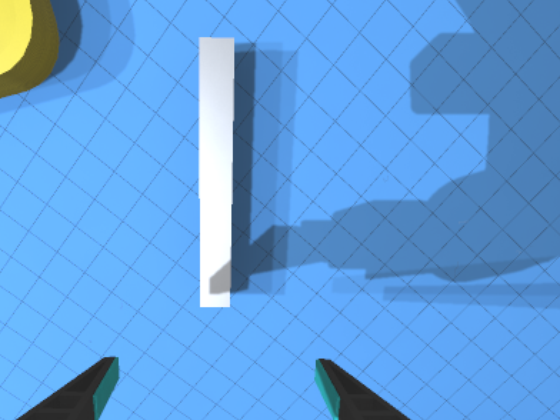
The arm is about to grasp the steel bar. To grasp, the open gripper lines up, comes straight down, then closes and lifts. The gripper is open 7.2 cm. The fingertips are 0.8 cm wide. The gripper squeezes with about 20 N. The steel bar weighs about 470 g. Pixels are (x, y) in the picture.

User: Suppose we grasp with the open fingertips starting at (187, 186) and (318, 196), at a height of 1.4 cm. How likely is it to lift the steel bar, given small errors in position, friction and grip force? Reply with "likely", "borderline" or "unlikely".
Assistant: likely
